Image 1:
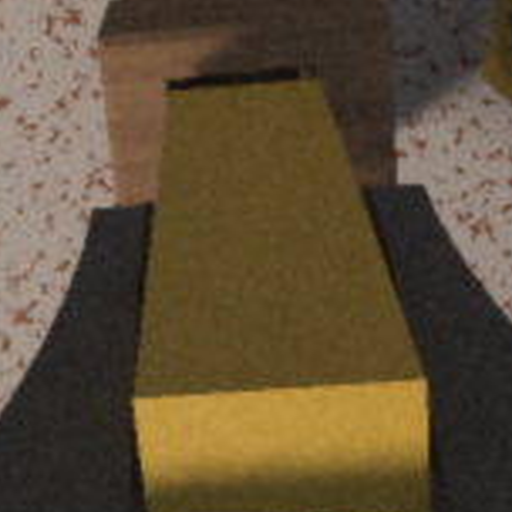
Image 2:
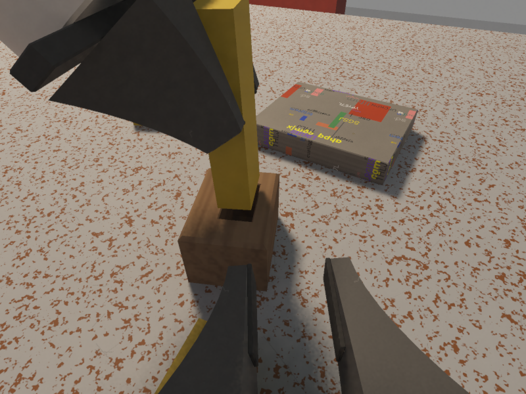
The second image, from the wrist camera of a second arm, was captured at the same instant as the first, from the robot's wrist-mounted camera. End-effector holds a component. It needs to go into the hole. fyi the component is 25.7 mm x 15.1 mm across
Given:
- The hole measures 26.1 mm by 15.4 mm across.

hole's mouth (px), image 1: (244, 114)
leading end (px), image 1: (246, 125)
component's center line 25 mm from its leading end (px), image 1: (254, 190)
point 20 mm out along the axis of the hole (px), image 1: (253, 155)
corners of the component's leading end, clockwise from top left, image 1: (168, 91), (319, 79), (323, 160), (176, 171)
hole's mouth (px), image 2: (240, 200)
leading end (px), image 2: (239, 190)
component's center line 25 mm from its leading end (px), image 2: (234, 145)
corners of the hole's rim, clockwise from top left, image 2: (230, 181), (260, 184), (251, 221), (218, 218)
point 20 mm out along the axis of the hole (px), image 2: (238, 167)
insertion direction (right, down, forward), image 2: [0.01, 0.74, 0.67]
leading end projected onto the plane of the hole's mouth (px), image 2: (240, 200)
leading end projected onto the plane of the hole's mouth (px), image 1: (244, 114)

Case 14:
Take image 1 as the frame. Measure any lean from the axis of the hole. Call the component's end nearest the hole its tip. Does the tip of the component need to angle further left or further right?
Further left

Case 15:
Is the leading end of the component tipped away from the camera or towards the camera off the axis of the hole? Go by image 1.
towards

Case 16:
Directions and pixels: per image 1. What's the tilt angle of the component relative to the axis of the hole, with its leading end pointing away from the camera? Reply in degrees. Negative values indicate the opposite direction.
-2

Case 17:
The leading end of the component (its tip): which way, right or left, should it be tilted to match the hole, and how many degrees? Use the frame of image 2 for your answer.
Left, 2°

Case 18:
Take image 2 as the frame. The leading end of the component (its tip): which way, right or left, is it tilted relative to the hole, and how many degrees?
Right, 2°
